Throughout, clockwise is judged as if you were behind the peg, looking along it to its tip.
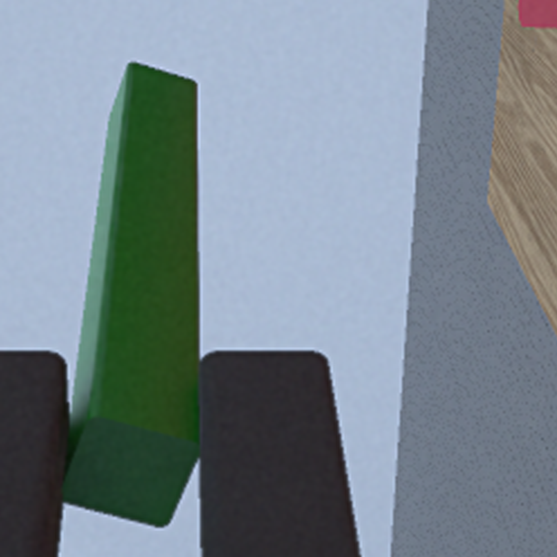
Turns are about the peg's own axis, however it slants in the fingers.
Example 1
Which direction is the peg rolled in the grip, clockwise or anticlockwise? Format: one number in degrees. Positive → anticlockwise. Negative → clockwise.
-18
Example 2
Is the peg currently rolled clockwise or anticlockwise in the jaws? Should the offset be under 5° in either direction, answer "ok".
clockwise
